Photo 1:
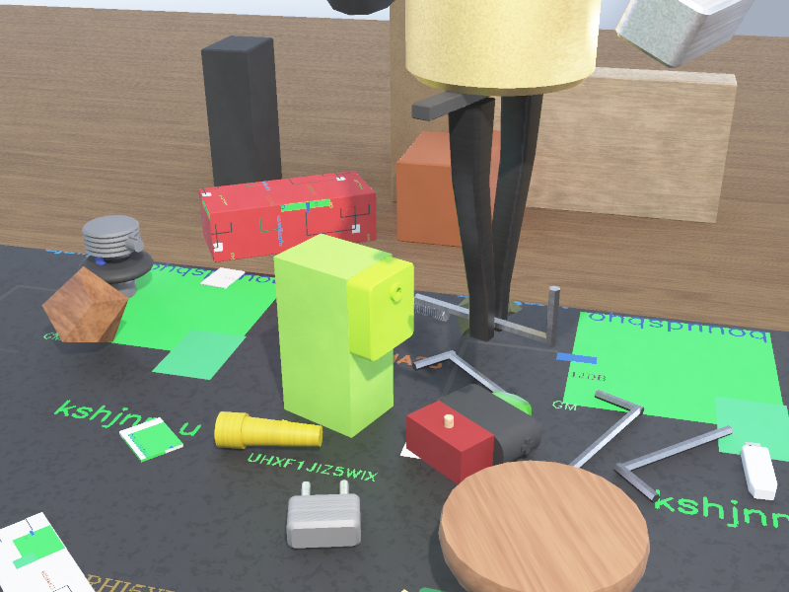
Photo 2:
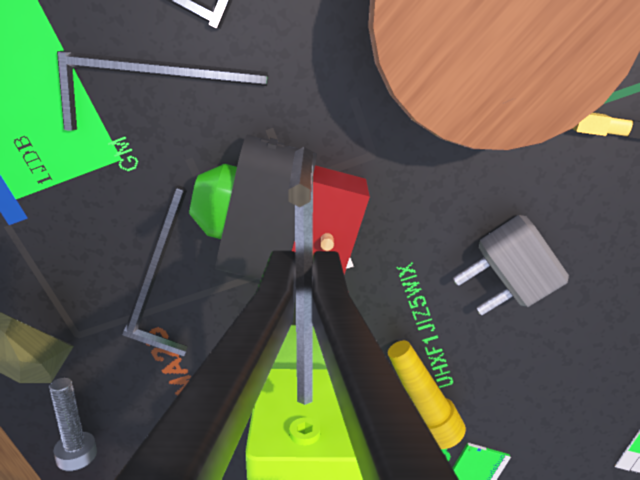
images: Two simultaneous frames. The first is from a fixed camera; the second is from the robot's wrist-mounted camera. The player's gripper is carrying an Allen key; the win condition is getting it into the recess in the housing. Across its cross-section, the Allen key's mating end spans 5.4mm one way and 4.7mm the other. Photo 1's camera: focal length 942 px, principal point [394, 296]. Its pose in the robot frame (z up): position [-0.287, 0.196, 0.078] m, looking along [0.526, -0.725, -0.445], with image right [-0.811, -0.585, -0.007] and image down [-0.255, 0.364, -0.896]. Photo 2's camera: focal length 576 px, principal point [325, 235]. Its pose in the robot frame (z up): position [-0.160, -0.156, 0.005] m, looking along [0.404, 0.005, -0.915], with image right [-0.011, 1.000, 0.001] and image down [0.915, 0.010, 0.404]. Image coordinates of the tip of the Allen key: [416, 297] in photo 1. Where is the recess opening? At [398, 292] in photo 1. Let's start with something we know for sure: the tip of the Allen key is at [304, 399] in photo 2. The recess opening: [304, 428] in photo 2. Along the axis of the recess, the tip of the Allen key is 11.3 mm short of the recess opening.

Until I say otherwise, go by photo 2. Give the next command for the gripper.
It's lined up and straight, so slide it straight in.
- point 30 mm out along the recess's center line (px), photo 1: [447, 307]
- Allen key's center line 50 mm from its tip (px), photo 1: [501, 324]
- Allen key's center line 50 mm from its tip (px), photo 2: [304, 254]
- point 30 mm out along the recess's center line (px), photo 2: [304, 349]
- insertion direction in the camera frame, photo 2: [-0.01, 0.91, 0.40]
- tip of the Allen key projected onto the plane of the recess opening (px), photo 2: [304, 428]
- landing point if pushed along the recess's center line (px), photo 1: [398, 292]
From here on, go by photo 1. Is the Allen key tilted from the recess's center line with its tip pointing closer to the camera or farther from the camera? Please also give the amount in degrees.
0°
